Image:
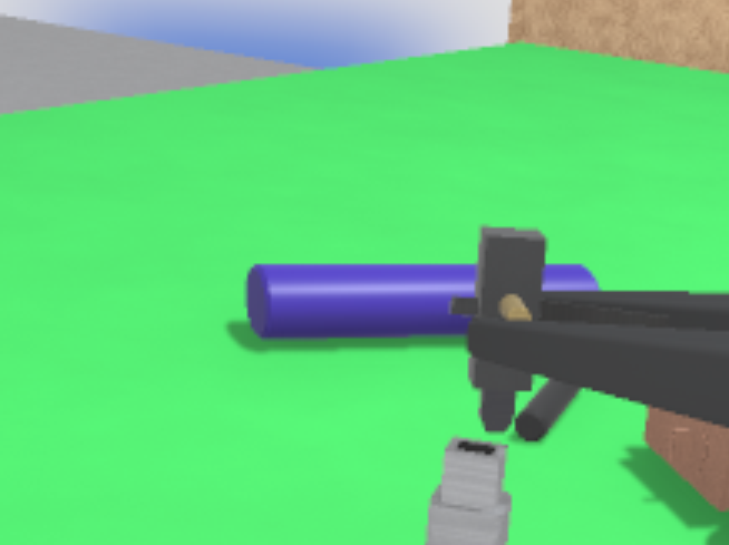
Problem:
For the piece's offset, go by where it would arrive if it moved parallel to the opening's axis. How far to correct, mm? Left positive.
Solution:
3.2 mm

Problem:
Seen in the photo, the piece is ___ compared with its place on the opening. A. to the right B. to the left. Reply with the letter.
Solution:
A

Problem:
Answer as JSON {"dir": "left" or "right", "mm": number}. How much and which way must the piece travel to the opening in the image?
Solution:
{"dir": "left", "mm": 3.2}
